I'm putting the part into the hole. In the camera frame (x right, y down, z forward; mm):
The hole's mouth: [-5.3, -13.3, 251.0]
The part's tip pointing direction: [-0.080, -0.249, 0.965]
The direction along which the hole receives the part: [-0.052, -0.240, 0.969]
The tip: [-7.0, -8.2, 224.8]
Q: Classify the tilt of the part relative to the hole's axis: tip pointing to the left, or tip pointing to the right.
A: Left

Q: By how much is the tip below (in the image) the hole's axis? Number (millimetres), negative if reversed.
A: -1

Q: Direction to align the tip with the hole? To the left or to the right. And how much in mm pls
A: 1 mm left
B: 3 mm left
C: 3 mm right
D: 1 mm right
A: C

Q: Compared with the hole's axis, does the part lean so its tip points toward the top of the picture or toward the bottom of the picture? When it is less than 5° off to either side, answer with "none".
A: none
